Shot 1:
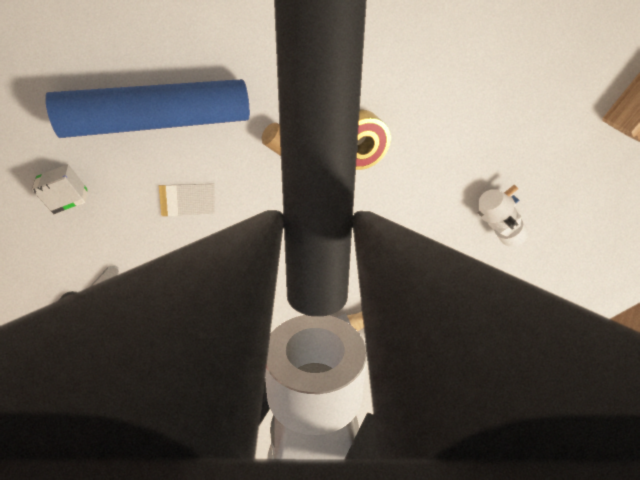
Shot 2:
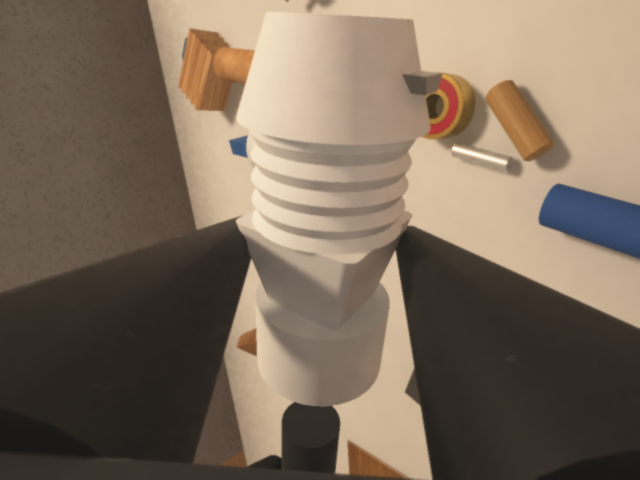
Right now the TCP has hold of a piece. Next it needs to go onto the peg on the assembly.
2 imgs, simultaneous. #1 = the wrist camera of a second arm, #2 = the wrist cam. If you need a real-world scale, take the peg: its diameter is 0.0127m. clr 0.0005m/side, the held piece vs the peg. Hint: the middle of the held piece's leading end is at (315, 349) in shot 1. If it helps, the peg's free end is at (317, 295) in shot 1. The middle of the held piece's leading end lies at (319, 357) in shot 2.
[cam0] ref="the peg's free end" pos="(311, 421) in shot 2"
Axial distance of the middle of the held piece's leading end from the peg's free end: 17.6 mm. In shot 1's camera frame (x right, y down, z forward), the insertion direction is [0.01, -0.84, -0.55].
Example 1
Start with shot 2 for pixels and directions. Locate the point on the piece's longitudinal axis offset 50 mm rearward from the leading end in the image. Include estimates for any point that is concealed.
(334, 93)
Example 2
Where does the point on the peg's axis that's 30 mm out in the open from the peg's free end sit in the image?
(317, 309)
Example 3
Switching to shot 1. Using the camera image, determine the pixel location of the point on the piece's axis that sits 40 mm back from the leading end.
(314, 445)
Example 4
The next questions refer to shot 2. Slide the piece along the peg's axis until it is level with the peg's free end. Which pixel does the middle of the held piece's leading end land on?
(315, 417)
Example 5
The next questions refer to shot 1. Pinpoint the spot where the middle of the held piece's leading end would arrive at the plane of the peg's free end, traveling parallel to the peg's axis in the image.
(315, 291)
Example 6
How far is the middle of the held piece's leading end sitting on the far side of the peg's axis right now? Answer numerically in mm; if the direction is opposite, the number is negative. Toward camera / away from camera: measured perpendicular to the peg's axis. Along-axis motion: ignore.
1
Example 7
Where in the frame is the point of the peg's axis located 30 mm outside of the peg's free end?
(316, 387)
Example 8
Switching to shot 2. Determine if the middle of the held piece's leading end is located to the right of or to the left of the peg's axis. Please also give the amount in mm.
Right, 1 mm
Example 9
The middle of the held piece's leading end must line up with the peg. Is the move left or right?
Left
